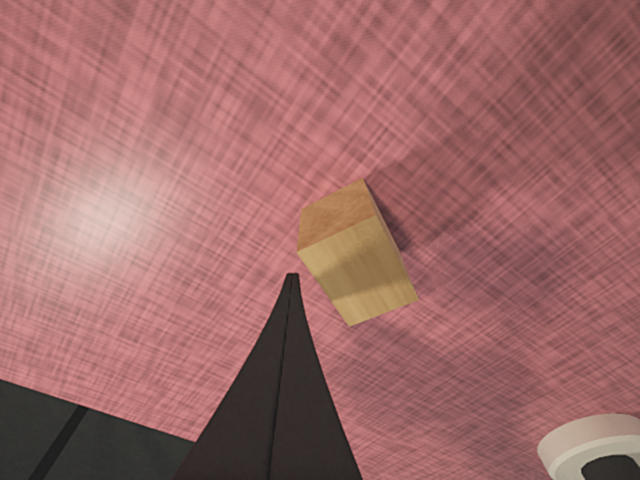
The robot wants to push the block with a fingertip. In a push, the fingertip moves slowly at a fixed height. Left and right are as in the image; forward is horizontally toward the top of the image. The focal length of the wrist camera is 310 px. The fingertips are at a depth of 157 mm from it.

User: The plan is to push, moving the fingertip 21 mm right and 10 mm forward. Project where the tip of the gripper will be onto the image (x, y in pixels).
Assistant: (335, 261)

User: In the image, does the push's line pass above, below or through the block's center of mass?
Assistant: Through it

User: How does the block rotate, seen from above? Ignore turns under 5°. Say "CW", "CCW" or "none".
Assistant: none
